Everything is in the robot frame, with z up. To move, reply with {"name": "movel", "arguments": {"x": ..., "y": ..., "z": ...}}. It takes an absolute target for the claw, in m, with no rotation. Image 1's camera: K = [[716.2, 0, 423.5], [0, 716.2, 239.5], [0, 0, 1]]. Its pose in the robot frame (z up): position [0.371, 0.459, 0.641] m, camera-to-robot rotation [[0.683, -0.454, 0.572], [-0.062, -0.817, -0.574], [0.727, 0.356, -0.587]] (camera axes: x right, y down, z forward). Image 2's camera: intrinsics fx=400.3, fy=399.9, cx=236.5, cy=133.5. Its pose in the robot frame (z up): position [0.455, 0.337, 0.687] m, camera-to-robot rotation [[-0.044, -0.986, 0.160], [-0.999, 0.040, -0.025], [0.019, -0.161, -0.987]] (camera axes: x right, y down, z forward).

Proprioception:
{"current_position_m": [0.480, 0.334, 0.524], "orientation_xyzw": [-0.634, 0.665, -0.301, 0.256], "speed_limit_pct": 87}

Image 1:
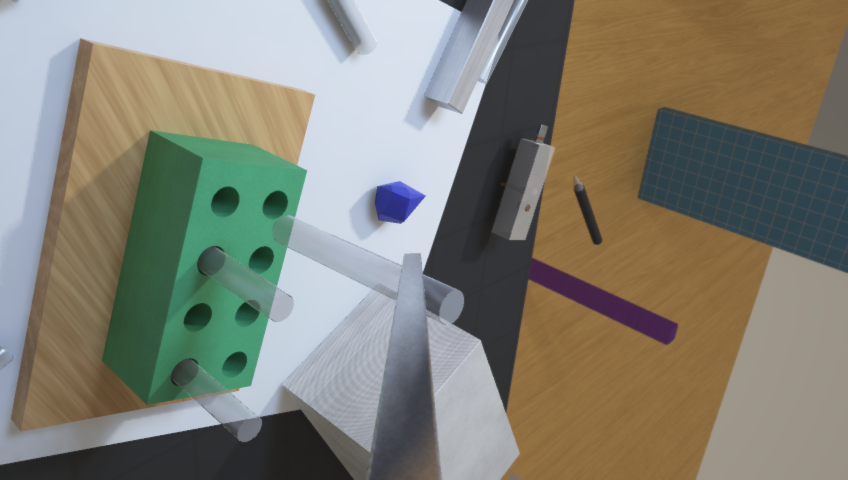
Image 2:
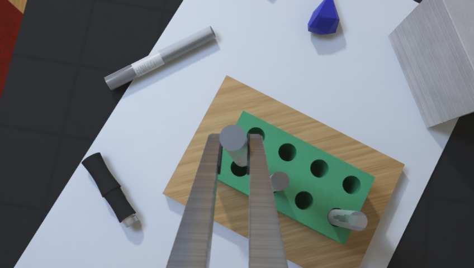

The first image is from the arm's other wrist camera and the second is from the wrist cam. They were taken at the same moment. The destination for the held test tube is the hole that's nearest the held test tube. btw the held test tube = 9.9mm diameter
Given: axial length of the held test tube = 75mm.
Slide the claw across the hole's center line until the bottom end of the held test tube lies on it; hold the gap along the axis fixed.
{"name": "movel", "arguments": {"x": 0.477, "y": 0.335, "z": 0.524}}
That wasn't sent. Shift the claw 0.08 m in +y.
{"name": "movel", "arguments": {"x": 0.480, "y": 0.414, "z": 0.524}}
